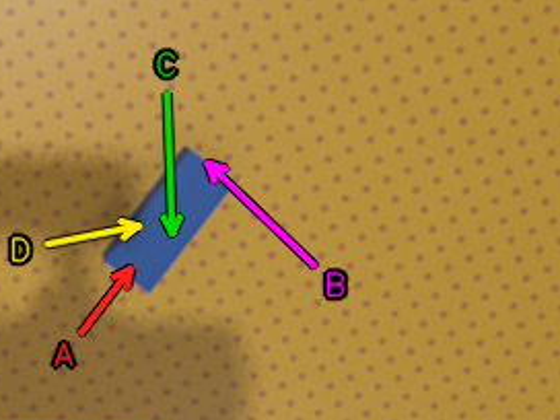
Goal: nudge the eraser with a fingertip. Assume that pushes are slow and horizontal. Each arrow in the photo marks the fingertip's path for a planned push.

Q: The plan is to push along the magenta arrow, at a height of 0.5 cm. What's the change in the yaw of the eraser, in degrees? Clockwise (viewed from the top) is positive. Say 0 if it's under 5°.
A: -35
